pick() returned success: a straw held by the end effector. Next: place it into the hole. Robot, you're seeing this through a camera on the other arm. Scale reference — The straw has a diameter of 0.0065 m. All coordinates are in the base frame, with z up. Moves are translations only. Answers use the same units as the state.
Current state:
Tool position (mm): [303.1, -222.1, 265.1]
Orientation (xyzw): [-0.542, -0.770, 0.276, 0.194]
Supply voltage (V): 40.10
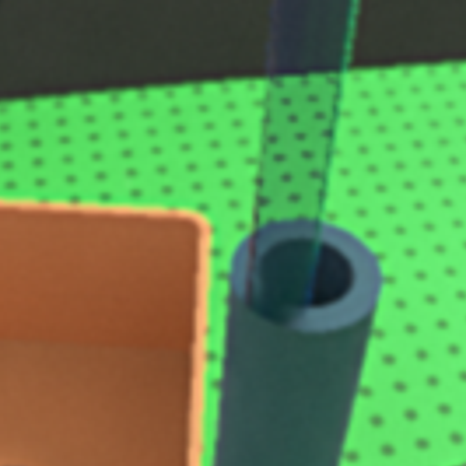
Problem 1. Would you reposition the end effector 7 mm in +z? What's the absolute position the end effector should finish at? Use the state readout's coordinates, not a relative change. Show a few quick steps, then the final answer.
Now at [303.1, -222.1, 265.1]
Move by [0.0, 0.0, 7.0]
x: 303.1 + 0.0 = 303.1
y: -222.1 + 0.0 = -222.1
z: 265.1 + 7.0 = 272.1
=> [303.1, -222.1, 272.1]
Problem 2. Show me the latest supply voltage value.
40.10 V
